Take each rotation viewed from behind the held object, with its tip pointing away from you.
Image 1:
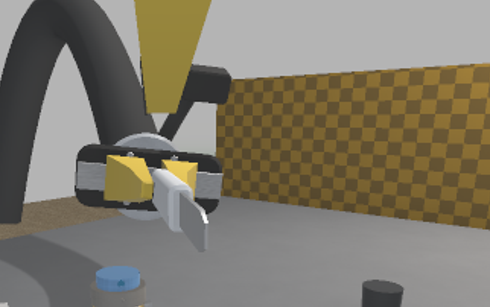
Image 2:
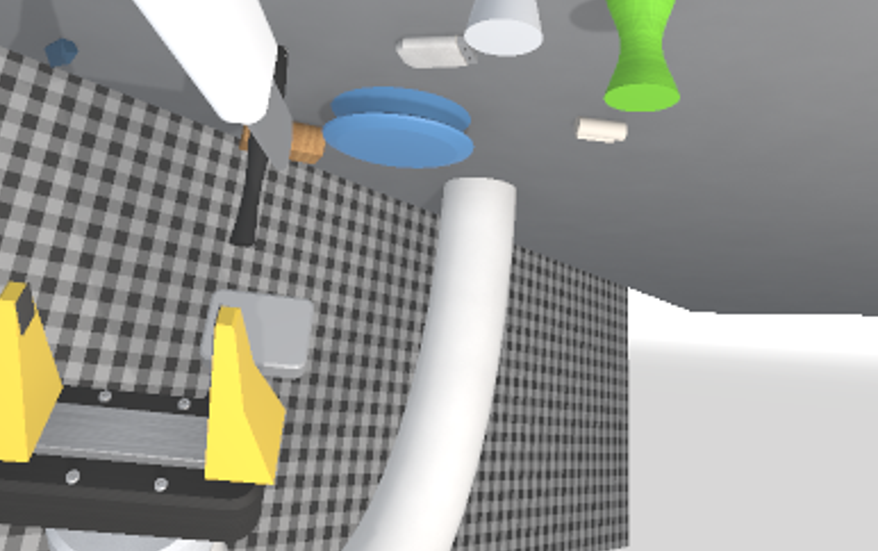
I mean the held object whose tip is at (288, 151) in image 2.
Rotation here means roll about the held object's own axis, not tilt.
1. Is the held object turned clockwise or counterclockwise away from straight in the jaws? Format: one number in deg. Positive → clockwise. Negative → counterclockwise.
6
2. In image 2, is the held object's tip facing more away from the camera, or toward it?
Away
